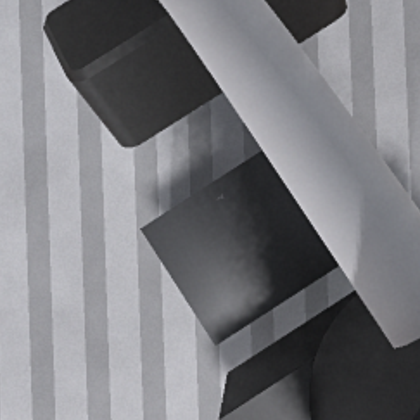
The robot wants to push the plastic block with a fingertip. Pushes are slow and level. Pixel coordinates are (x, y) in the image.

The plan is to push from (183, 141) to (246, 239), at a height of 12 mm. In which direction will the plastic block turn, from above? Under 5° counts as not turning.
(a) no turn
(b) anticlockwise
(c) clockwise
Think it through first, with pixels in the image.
In the image, it goes mostly down.
The center of mass is at (246, 241).
The push's line passes through the center of mass.
Pushing down, through the center of mass, slides it with almost no turn.
Answer: a
